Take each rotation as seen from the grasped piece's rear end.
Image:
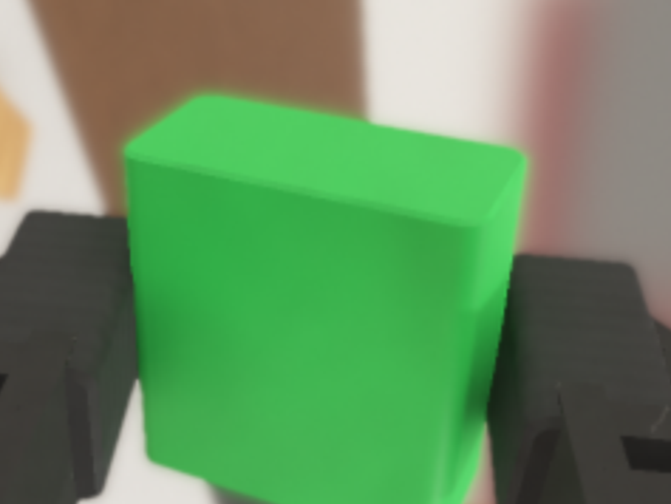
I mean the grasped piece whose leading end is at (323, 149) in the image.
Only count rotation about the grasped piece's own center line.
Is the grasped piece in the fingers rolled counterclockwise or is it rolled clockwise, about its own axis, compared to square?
counterclockwise
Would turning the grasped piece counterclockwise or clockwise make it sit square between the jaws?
clockwise
